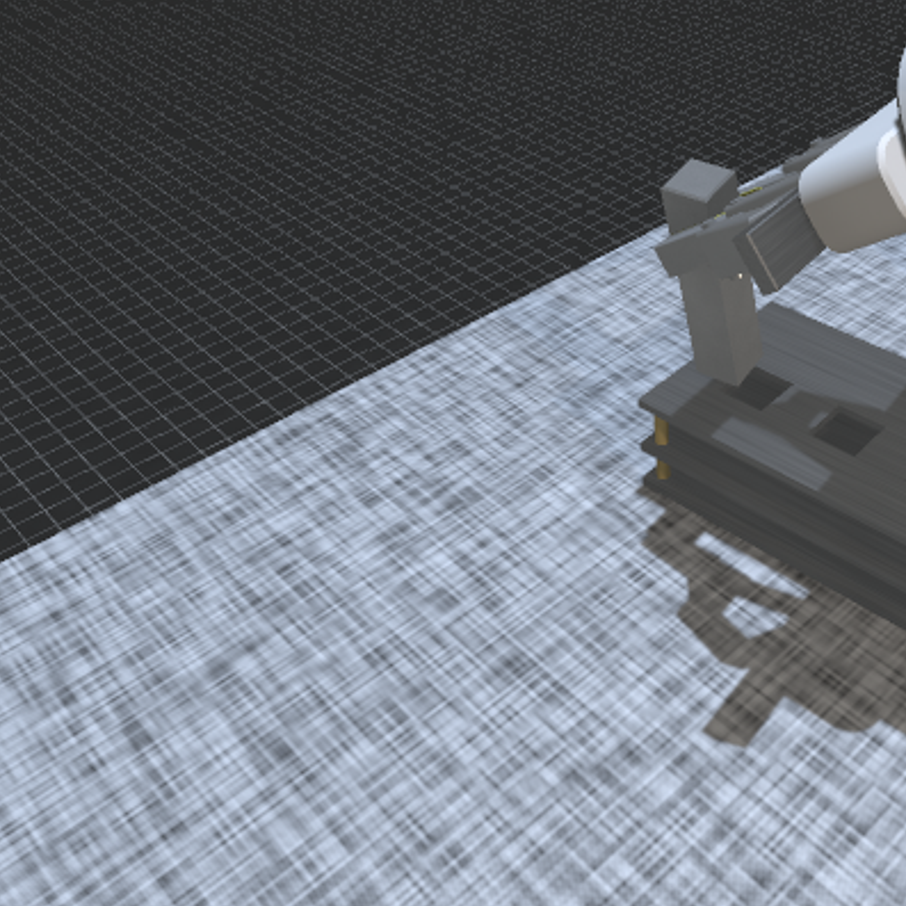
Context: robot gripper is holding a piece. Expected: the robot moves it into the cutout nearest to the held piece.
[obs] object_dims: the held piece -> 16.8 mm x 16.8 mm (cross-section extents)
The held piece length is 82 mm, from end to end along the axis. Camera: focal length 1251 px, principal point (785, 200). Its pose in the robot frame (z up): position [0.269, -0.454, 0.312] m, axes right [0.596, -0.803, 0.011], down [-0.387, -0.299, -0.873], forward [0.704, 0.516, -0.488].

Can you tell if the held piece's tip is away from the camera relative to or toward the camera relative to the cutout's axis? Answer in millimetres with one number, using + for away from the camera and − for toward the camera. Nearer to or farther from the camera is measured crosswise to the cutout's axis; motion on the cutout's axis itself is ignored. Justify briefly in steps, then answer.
Tip at (730, 364), cutout at (756, 387)
Gap along the axis ≈ 10.7 mm
Pushed straight in, it lands at (730, 389)
Its miss has a component of 1.9 px toward the camera
Scale that way ≈ 1.75 px/mm
Offset = 1.9 / 1.75 = 1.1 mm
So: -1.1
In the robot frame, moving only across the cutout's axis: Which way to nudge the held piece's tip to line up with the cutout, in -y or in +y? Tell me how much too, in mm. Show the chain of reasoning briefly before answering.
Move right ≈ 8.9 mm, along [0.62, -0.78, 0.00]
Move away from the camera ≈ 1.1 mm, along [0.78, 0.62, 0.00]
y: 8.9 × -0.78 + 1.1 × 0.62 = -6.3 mm
So: 6.3 mm -y
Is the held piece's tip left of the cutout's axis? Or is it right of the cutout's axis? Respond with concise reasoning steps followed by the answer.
Tip at (730, 364), cutout at (756, 387)
Gap along the axis ≈ 10.7 mm
Pushed straight in, it lands at (730, 389)
Its miss has a component of 25.1 px left
Scale that way ≈ 2.83 px/mm
Offset = 25.1 / 2.83 = 8.9 mm
So: left
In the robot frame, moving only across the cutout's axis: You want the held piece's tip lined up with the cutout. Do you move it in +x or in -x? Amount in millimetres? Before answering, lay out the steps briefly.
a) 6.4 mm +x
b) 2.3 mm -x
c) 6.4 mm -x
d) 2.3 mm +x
Move right ≈ 8.9 mm, along [0.62, -0.78, 0.00]
Move away from the camera ≈ 1.1 mm, along [0.78, 0.62, 0.00]
x: 8.9 × 0.62 + 1.1 × 0.78 = 6.4 mm
So: a
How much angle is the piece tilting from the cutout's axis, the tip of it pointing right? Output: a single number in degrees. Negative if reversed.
+6
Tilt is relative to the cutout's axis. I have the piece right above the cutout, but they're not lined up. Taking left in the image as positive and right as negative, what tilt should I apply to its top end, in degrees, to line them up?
-6°
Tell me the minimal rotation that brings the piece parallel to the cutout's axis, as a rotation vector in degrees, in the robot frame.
[-1, 11, 0]
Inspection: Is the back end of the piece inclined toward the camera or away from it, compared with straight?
The back end is inclined 9° toward the camera.
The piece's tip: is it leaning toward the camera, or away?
away
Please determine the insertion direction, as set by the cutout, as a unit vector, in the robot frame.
[0.00, 0.00, -1.00]
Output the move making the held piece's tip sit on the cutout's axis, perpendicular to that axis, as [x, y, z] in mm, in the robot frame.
[6.4, -6.3, 0.0]
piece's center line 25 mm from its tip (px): (721, 312)
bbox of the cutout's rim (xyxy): [717, 364, 793, 411]
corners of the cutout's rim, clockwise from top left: (717, 390), (751, 364), (793, 383), (761, 411)
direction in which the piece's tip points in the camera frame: [0.10, 0.78, 0.62]
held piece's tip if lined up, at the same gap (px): (756, 362)
